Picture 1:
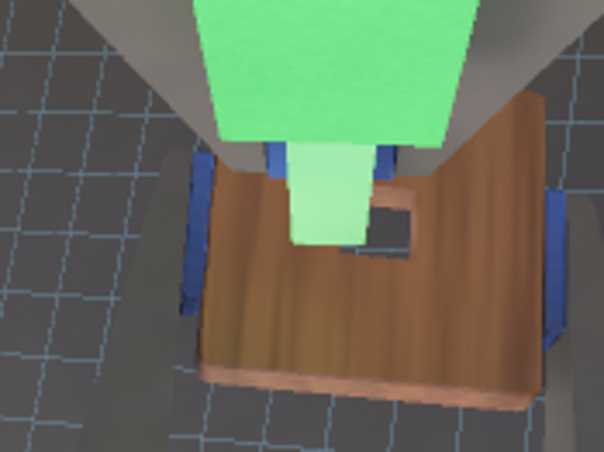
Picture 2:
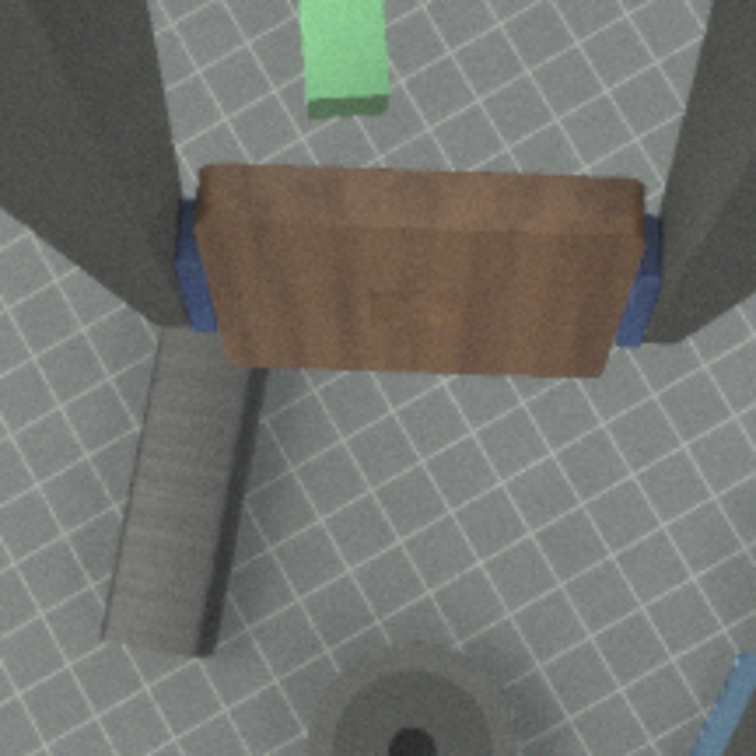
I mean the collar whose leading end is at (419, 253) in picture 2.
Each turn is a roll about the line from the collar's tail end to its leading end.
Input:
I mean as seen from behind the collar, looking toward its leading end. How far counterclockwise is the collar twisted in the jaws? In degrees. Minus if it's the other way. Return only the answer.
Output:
0.0
